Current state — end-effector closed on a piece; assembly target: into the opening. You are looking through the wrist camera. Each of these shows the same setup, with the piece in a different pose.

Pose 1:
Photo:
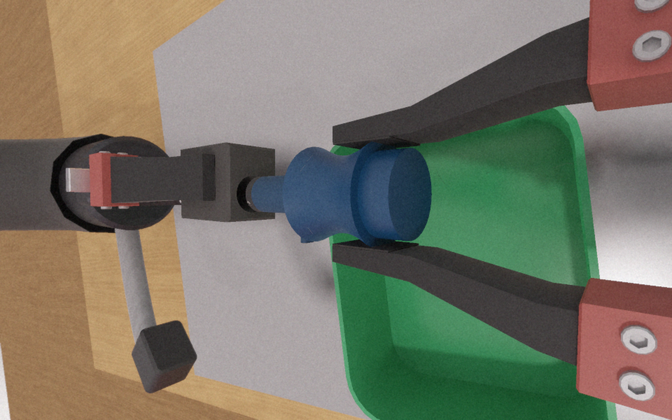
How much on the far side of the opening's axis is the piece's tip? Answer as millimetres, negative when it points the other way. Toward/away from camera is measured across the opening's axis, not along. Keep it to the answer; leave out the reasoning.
0.0

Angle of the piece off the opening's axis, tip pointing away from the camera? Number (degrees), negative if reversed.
0

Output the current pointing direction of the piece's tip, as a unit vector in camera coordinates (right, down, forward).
[-0.77, -0.03, 0.63]

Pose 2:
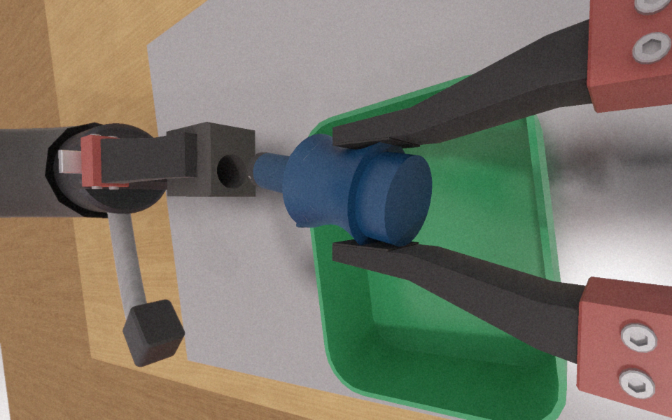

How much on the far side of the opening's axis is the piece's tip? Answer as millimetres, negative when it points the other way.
0.1

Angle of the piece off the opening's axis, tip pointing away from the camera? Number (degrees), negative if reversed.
2

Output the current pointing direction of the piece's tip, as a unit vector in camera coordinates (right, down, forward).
[-0.75, -0.21, 0.63]

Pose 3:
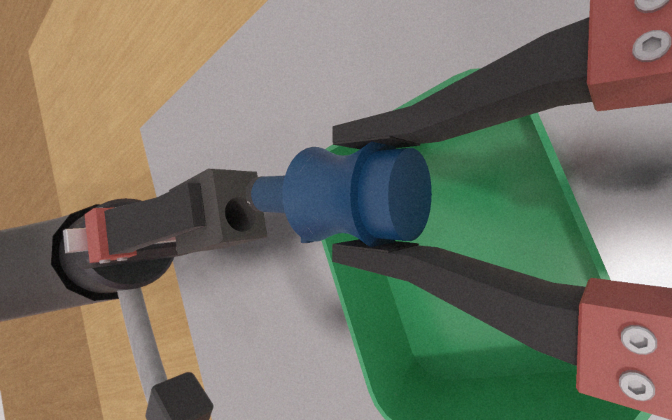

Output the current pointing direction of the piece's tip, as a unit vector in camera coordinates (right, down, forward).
[-0.77, -0.03, 0.63]

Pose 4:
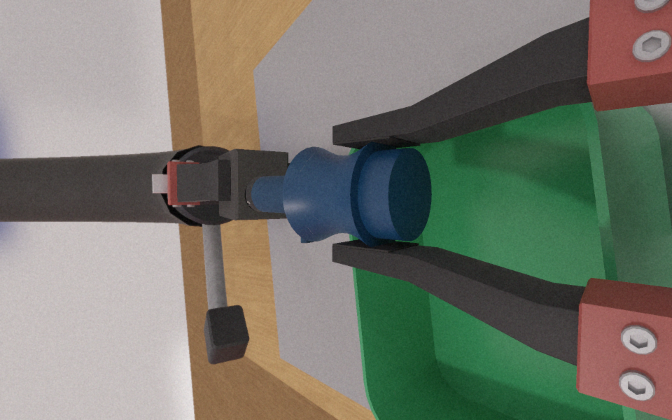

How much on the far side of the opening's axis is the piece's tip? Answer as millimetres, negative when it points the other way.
-5.3

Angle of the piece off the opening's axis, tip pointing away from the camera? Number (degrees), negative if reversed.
-21

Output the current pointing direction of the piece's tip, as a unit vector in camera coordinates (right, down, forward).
[-0.77, -0.03, 0.63]

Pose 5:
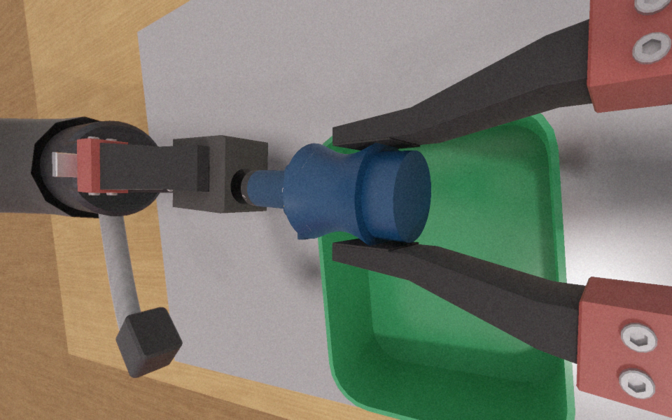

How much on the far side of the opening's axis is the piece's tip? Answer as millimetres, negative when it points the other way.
-3.7

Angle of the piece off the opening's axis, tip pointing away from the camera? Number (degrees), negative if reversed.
0

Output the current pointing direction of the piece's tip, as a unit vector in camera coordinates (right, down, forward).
[-0.81, -0.07, 0.59]

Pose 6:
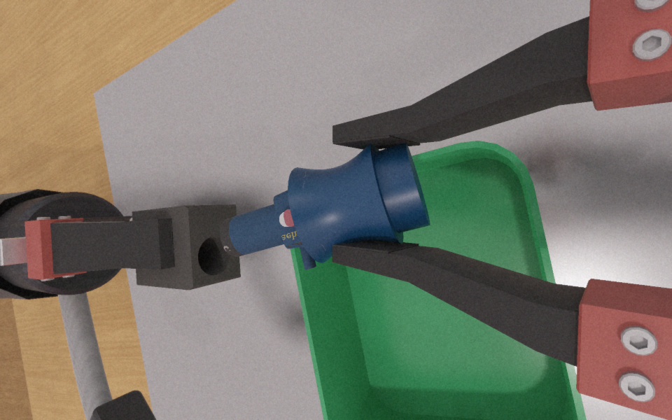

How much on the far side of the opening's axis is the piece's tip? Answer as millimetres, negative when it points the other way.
-4.8

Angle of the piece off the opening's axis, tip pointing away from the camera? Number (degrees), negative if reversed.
-14

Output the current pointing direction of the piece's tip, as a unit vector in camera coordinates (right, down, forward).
[-0.92, 0.27, 0.29]

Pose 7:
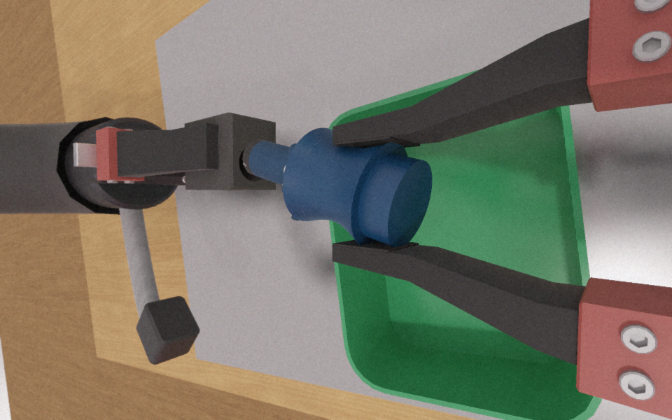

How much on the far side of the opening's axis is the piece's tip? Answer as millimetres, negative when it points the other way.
-6.9

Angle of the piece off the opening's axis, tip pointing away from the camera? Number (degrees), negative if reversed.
-1

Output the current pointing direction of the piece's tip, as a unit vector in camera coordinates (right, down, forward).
[-0.78, -0.29, 0.55]

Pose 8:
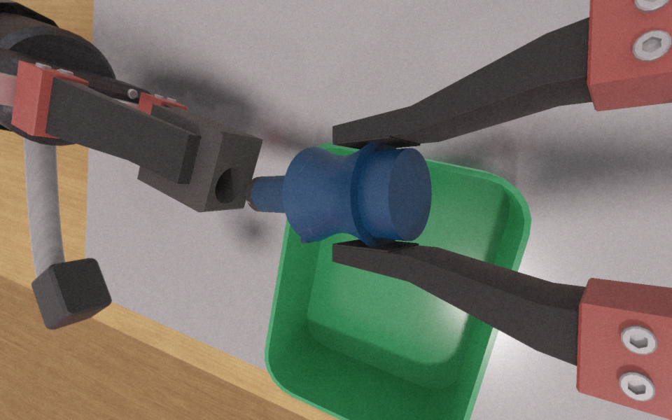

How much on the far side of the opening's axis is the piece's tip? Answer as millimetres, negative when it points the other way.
8.0

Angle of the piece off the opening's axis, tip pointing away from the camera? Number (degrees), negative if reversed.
21

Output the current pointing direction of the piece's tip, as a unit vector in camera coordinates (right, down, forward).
[-0.77, -0.03, 0.63]
